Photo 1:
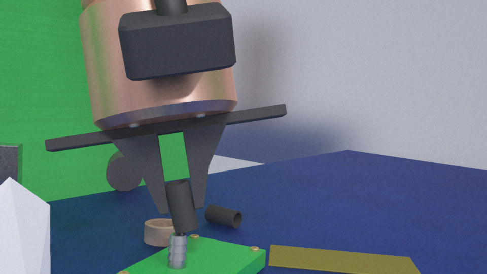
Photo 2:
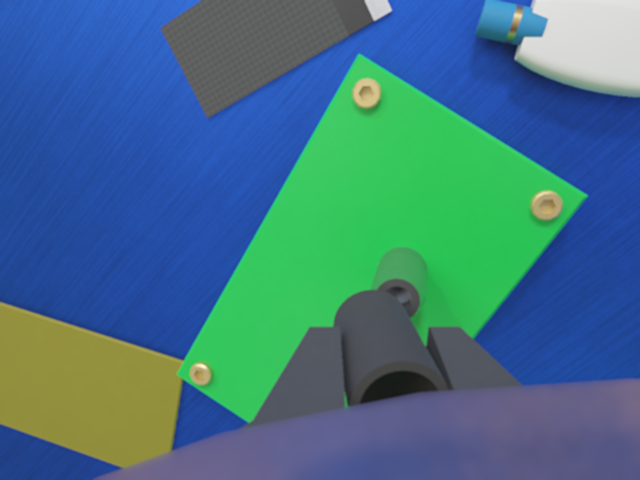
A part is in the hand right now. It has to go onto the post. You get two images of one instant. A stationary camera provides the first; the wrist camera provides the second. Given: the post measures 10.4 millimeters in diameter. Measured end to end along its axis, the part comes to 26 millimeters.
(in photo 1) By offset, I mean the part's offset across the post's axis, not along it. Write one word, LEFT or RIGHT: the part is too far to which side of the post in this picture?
RIGHT
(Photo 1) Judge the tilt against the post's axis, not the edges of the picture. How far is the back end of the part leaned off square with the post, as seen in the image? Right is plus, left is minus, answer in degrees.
-15°
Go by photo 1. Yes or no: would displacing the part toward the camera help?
Yes
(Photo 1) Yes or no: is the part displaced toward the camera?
No
